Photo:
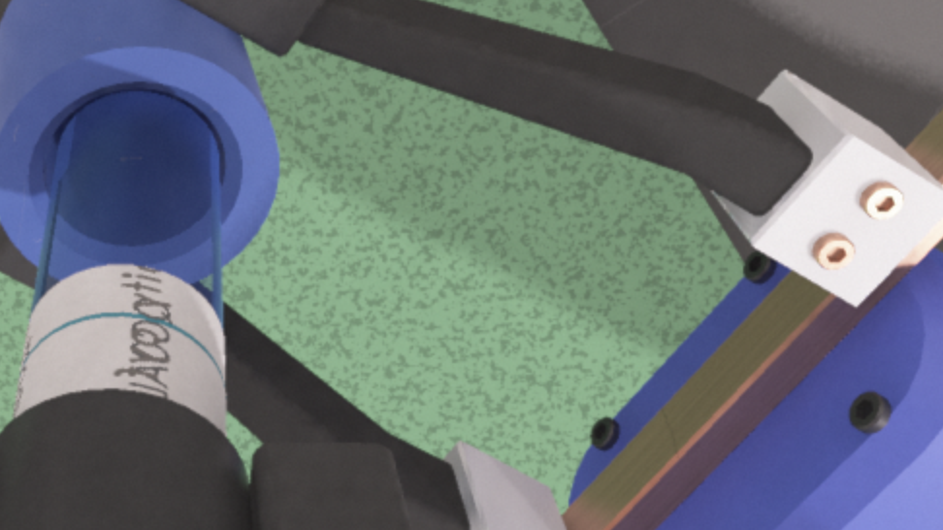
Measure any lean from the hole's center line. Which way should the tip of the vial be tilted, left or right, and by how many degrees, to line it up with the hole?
Left, 7 degrees
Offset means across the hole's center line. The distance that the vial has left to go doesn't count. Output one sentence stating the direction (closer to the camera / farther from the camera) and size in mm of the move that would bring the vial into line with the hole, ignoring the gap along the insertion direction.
Move it 3.1 mm farther from the camera.
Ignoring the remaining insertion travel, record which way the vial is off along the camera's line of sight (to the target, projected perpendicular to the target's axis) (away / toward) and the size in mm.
Toward, 3.1 mm
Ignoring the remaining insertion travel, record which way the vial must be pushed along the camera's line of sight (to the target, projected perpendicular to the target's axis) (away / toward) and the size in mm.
Away, 3.1 mm
